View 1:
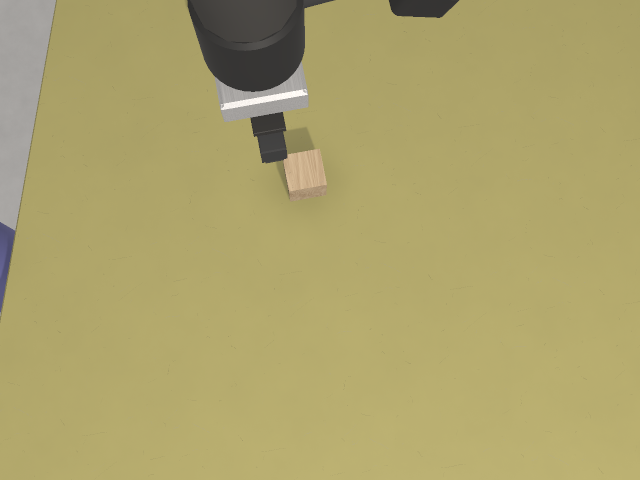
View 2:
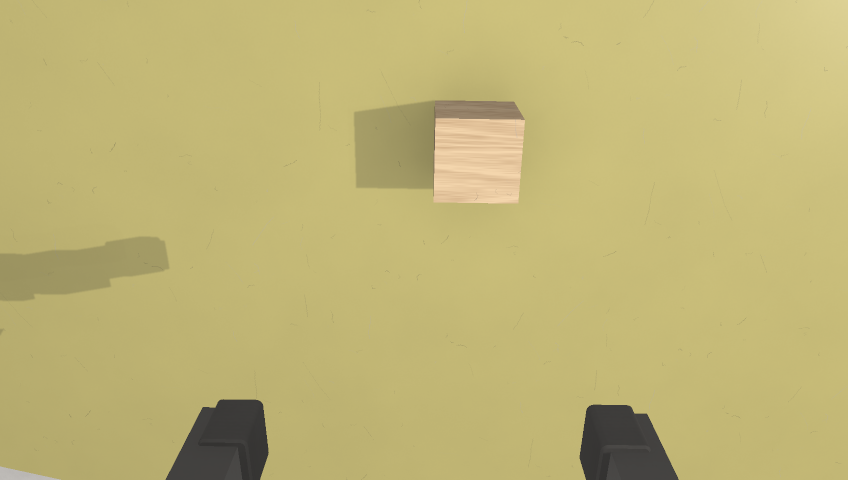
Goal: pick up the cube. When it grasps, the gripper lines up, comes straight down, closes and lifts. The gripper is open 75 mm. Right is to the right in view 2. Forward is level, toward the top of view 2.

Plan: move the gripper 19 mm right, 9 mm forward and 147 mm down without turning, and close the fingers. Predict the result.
It's held firmly, and lifts cleanly.
